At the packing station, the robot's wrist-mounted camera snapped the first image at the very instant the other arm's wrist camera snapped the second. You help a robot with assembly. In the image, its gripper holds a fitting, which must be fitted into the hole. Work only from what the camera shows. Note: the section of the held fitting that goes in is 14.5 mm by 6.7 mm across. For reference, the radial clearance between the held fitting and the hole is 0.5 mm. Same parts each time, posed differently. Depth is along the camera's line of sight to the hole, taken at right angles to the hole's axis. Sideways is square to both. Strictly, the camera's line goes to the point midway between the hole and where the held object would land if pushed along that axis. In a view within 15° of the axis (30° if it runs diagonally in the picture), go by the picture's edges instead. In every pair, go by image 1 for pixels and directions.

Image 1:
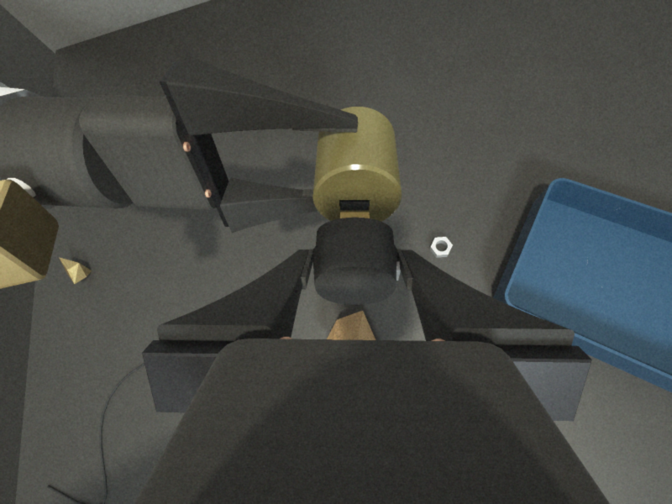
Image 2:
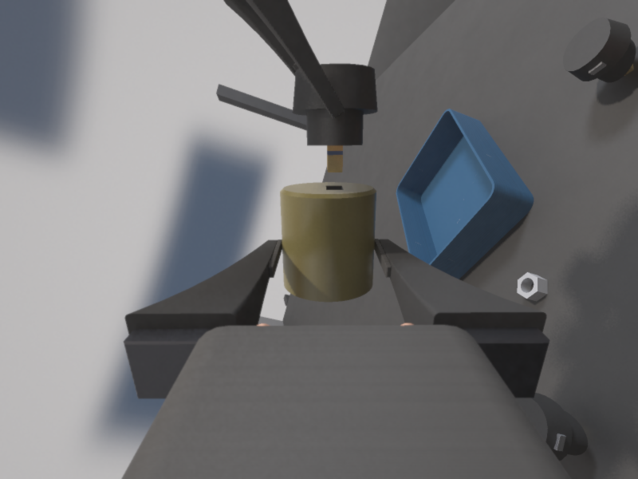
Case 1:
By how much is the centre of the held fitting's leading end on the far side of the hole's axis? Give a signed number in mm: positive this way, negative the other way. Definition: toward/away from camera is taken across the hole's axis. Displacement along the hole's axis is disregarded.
0.0

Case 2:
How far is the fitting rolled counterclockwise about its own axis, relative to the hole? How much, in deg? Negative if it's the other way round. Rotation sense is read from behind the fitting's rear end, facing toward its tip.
0

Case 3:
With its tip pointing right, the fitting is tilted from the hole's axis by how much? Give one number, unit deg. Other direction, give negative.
0

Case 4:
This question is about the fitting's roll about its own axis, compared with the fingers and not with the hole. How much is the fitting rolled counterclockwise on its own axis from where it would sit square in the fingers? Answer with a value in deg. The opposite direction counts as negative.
0

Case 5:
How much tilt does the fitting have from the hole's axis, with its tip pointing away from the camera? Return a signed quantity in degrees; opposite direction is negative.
0
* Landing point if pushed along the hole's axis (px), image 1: [354, 205]
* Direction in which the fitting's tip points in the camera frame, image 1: [0.02, -0.82, 0.58]

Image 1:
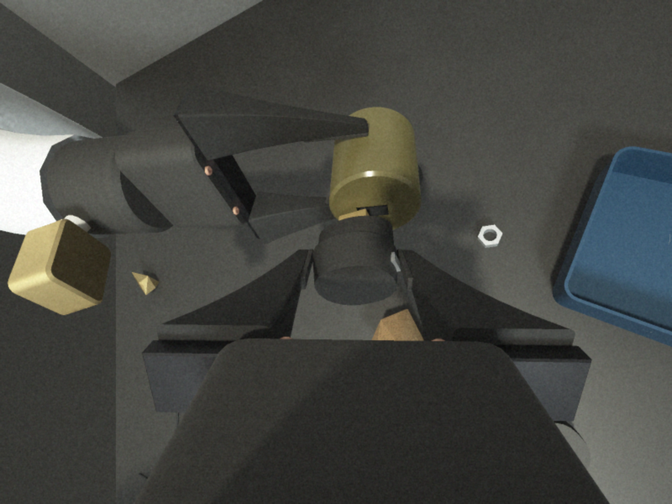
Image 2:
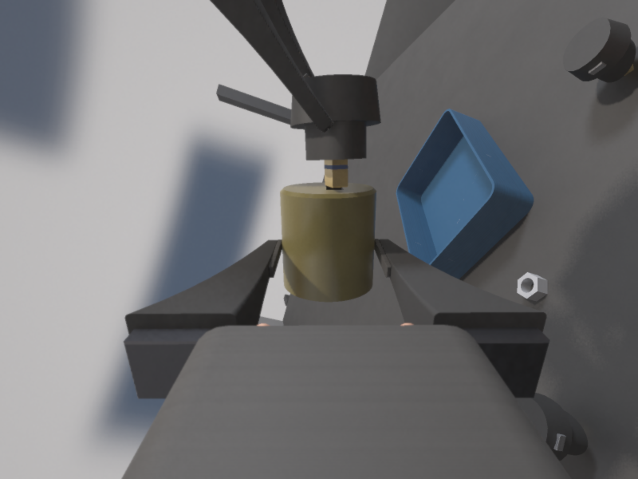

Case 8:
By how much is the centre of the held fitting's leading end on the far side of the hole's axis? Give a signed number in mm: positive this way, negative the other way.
1.8

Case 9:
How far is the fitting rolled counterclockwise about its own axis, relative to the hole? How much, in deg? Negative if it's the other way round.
13

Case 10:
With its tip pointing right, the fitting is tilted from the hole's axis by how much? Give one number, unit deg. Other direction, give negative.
-2

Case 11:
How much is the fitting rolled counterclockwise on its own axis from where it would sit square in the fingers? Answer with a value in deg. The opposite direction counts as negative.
23

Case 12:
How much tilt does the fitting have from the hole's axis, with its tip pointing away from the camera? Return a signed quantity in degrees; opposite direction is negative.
2
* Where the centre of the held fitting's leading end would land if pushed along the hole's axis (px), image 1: [354, 213]
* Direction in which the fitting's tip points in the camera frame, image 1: [0.02, -0.82, 0.58]

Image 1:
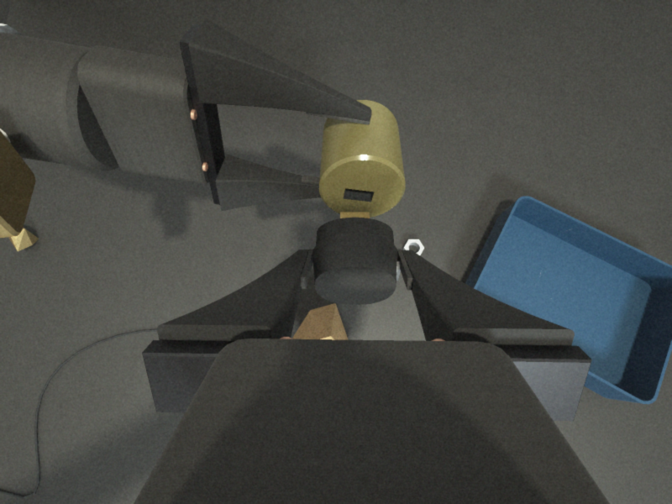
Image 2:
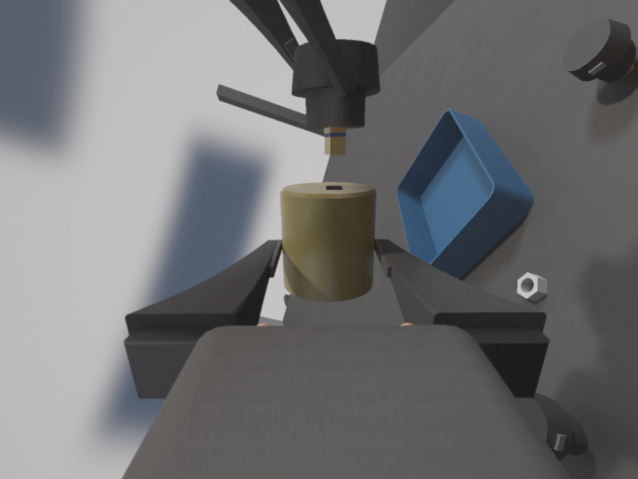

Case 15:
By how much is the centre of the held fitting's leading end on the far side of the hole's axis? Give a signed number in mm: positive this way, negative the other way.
-0.5

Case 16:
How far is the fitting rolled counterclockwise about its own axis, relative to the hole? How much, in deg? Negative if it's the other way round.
9

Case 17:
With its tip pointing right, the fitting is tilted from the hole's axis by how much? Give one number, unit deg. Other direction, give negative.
0

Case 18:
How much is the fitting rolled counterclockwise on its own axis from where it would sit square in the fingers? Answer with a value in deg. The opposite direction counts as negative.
0

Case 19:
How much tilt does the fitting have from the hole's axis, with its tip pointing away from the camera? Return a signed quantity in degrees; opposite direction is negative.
0
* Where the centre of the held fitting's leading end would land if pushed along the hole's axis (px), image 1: [354, 194]
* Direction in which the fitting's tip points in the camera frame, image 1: [0.02, -0.82, 0.58]

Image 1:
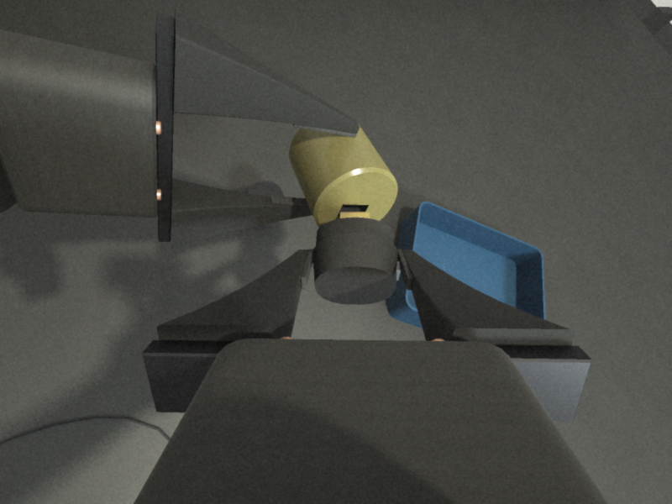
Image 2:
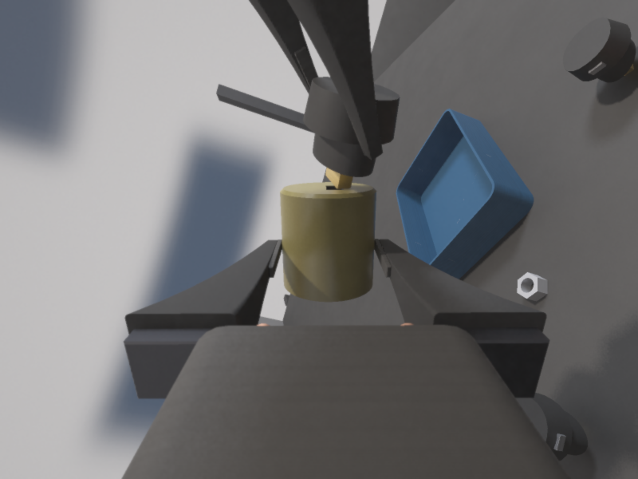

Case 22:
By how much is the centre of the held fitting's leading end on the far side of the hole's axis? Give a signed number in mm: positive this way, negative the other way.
1.4

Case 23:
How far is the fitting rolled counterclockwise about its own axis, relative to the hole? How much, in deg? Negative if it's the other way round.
23

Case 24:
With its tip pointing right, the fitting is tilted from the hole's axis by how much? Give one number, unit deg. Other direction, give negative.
20

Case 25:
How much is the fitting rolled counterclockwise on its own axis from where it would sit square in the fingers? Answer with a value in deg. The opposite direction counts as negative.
0
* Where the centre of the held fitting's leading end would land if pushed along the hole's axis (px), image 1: [352, 212]
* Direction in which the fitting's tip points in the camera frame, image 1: [0.02, -0.82, 0.58]
